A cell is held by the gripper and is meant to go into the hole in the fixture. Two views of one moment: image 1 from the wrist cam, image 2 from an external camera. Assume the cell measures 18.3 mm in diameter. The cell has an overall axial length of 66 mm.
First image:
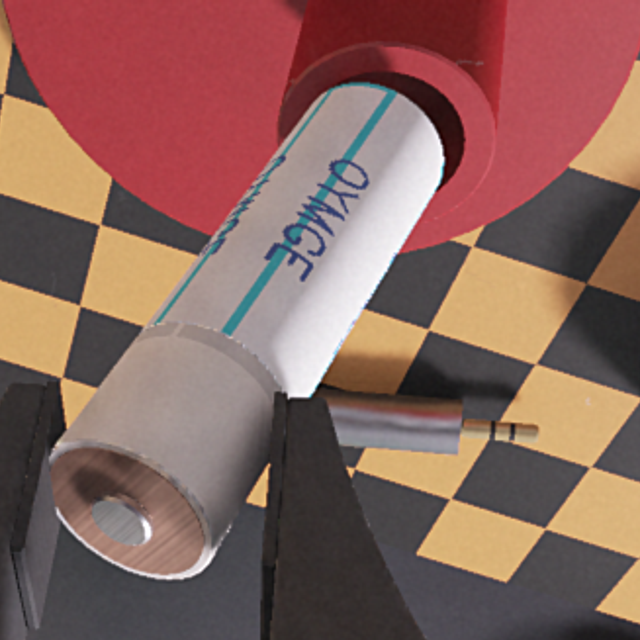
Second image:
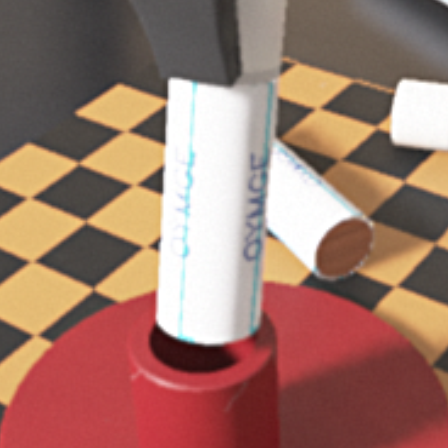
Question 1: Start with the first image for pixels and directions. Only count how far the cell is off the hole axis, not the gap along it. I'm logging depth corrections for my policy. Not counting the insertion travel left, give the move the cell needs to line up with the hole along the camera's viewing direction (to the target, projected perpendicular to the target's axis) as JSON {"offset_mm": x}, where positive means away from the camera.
{"offset_mm": 1}
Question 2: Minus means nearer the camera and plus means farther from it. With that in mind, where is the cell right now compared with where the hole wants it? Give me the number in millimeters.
-1 mm
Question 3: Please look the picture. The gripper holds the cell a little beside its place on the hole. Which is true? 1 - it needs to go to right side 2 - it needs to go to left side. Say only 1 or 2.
1
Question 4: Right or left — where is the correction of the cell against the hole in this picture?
Right
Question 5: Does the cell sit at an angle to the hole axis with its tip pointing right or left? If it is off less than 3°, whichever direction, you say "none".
right
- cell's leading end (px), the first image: (372, 149)
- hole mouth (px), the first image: (384, 141)
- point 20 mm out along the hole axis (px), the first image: (367, 242)
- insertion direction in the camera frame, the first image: [0.19, -0.74, 0.65]
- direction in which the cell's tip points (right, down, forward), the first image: [0.43, -0.67, 0.60]
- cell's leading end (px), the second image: (208, 320)
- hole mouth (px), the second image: (202, 336)
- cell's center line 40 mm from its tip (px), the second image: (222, 111)
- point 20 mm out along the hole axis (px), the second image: (196, 249)
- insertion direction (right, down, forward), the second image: [0.04, 0.83, 0.55]
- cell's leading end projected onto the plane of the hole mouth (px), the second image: (209, 333)
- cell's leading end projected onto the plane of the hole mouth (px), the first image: (375, 134)
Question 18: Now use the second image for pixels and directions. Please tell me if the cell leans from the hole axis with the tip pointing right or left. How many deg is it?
left, 7°
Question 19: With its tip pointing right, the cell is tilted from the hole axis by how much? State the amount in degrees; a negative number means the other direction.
-7
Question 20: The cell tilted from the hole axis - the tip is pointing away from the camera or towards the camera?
towards
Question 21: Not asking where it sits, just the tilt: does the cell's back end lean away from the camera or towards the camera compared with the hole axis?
away
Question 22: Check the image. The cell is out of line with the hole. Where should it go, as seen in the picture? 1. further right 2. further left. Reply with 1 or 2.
2
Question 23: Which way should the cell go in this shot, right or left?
It should go left.
